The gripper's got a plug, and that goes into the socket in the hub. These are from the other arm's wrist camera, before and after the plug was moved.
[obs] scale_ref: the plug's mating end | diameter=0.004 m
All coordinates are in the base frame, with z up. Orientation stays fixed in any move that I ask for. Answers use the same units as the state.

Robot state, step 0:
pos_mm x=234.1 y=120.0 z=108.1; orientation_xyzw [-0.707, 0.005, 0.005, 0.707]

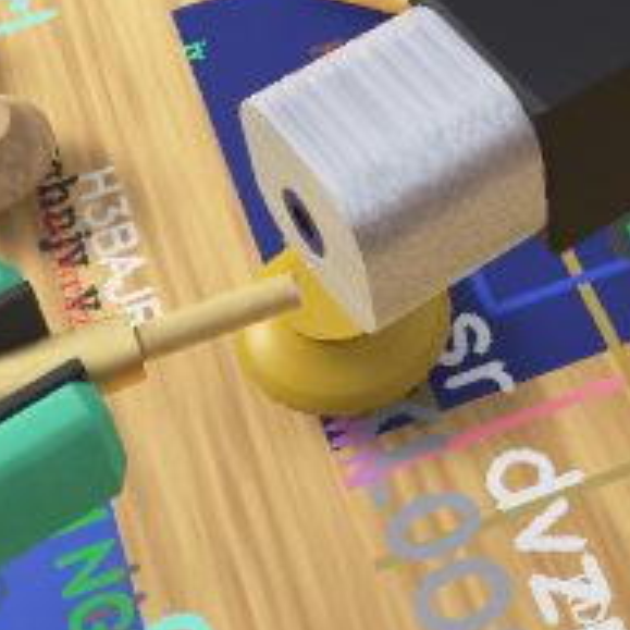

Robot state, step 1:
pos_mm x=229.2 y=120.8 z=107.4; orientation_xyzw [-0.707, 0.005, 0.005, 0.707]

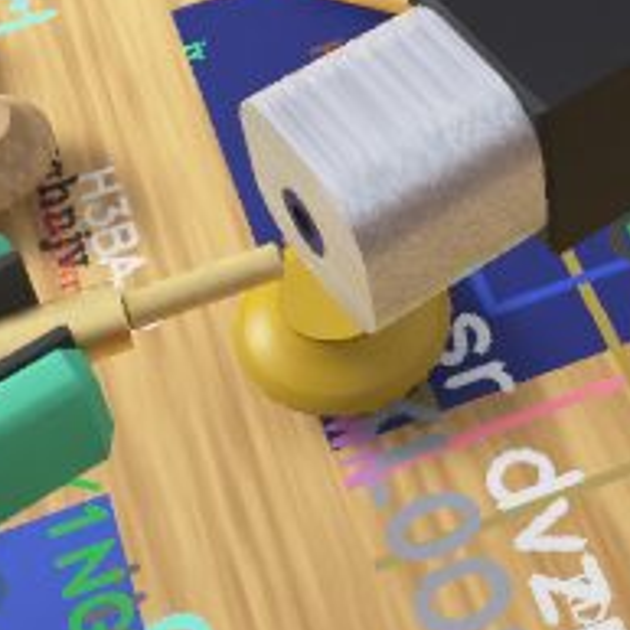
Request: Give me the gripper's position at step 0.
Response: x=234.1 y=120.0 z=108.1
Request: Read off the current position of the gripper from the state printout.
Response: x=229.2 y=120.8 z=107.4
